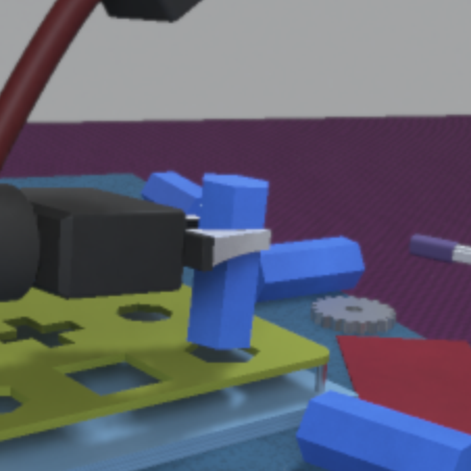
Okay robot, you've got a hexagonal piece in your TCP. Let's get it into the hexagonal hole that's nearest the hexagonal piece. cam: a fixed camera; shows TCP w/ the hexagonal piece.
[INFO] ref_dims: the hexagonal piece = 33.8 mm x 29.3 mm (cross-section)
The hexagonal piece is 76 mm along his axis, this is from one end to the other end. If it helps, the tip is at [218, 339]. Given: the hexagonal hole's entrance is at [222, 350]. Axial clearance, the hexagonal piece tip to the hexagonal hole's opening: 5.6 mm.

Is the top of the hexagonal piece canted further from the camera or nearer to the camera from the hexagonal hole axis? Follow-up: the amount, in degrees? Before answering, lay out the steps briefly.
If it were straight, the hexagonal piece would be seen about 71° from end-on
It's seen about 74° from end-on
Its top leans 74 - 71 = 3° further from the camera, so its tip points nearer to the camera
Answer: Further, 3°
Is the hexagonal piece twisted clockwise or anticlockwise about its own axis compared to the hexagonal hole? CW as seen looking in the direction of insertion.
Anticlockwise
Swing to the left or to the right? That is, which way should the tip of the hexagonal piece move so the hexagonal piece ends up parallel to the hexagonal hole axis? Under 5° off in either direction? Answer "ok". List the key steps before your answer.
Tip at [218, 339]
50 mm back along its center line: [229, 235]
If it were straight, that would be at [224, 236]
The difference has a component of 5.1 px to the right
At about 2.18 px/mm, that's 5.1 / 2.18 = 2.3 mm
Its top leans asin(2.3 / 50) = 3° that way, so its tip points to the left
Answer: ok
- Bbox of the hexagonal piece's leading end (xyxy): [186, 330, 249, 349]
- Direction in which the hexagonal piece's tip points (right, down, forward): [-0.13, 0.95, 0.27]
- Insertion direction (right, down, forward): [-0.09, 0.94, 0.34]
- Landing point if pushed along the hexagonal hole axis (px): [217, 350]
